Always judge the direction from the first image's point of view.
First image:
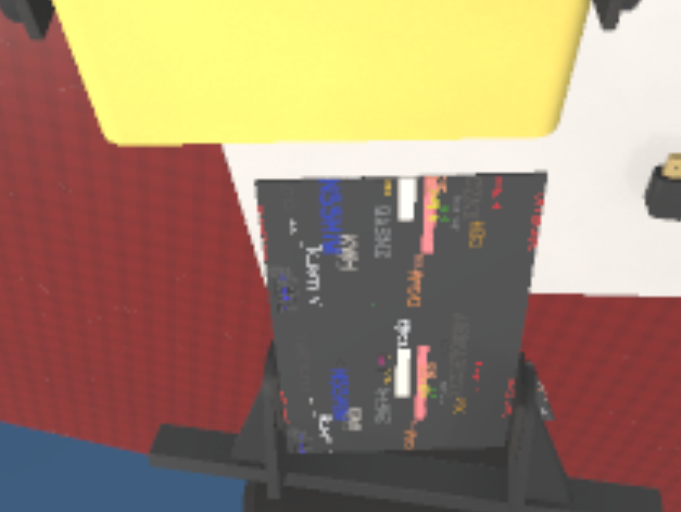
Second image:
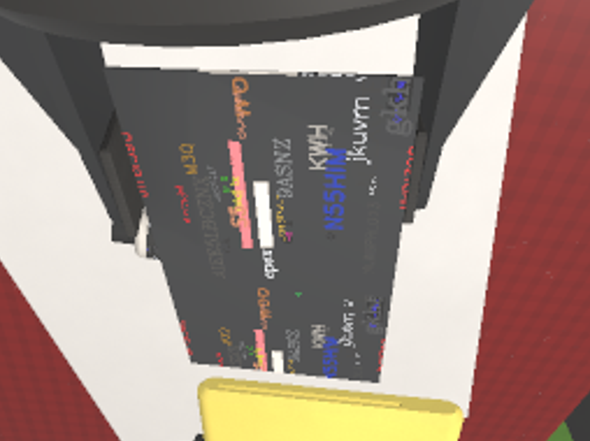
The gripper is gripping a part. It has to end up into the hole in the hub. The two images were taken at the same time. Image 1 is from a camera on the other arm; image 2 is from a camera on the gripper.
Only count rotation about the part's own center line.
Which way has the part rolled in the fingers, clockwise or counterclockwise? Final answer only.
Counterclockwise
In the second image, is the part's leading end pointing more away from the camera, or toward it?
Away
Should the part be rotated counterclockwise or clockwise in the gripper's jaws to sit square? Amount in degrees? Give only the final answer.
Clockwise, 10°
